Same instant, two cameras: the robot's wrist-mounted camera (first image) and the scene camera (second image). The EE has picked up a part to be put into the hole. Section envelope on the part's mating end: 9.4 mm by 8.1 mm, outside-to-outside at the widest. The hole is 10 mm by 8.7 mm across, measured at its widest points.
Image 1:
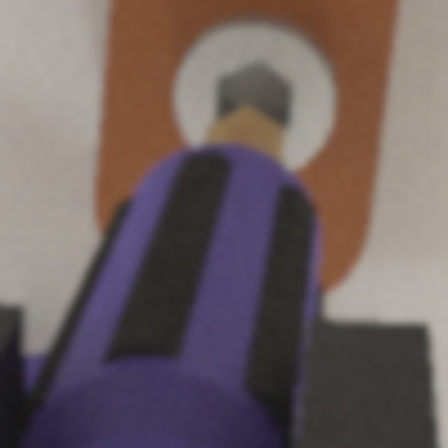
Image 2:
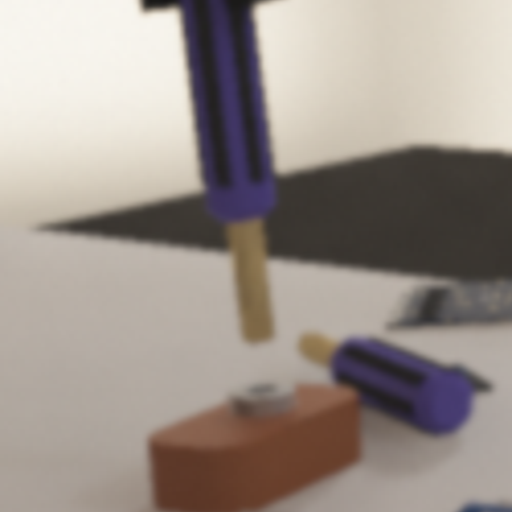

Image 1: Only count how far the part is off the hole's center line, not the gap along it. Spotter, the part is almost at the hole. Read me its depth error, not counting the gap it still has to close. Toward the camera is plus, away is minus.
-1.3 mm
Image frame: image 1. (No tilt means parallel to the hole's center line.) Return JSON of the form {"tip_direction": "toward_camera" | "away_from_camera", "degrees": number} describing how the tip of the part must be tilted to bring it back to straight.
{"tip_direction": "toward_camera", "degrees": 3}
